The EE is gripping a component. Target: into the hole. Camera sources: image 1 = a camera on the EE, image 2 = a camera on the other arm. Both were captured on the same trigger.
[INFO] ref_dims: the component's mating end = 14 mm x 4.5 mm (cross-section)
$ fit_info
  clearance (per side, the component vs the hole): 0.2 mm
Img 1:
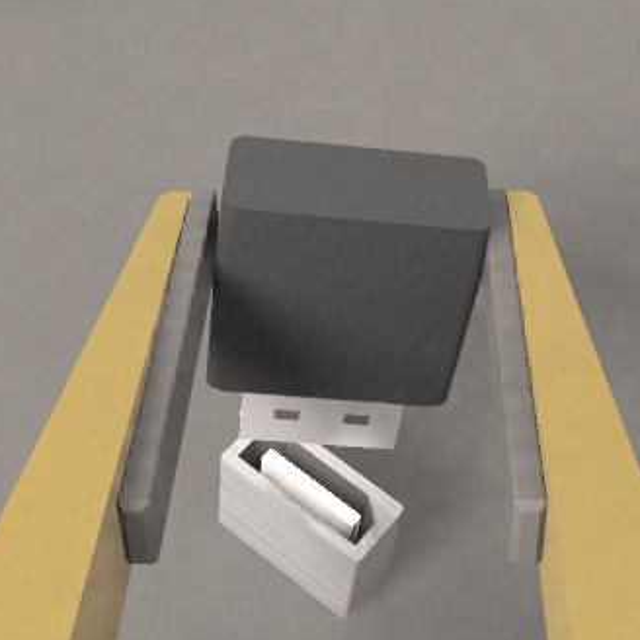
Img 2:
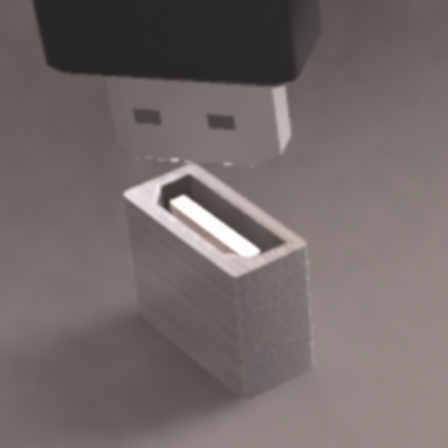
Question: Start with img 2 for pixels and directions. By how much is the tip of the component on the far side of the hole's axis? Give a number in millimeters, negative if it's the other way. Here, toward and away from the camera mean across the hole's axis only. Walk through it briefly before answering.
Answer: Img 2: lower end at (200, 147), hole at (213, 218)
Img 1: lower end at (317, 425), hole at (311, 482)
Let g be the gap along the axis, d the offset away from img 2's camera, and s the offset to the right in img 2
s ≈ -0.5 mm
In img 2 it looks 5.7 mm out along the axis: 0.84 g + 0.54 d = 5.7
In img 1 it looks 5.1 mm out along the axis: 0.49 g - 0.78 d - 0.4 s = 5.1
Solving: g = 7.7 mm, d = -1.4 mm
Answer: -1.4
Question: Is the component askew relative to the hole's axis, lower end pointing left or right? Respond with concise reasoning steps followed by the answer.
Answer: Lower end at (200, 147)
10 mm back along its center line: (182, 40)
If it were straight, that would be at (189, 35)
The difference has a component of 7.3 px left
At about 12.94 px/mm, that's 7.3 / 12.94 = 0.6 mm
Its top leans asin(0.6 / 10) = 3° that way, so its lower end points right
Answer: right
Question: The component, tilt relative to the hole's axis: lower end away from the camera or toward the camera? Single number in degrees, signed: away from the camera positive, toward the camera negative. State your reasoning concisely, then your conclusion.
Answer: If it were straight, the component would be seen about 59° from end-on
It's seen about 56° from end-on
Its top leans 59 - 56 = 3° toward the camera, so its lower end points away from the camera
Answer: 3
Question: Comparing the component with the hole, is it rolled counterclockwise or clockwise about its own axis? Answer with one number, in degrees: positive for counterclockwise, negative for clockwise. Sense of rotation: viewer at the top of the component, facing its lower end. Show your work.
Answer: Across its lower end, its midline runs from (119, 141) to (283, 153)
Matched to the hole, that would run from (152, 112) to (250, 184)
So it's rolled about 37° counterclockwise
Answer: 37
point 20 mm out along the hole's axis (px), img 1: (329, 364)
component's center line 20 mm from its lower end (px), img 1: (343, 278)
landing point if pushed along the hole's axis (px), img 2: (208, 228)
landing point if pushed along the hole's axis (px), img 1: (310, 467)
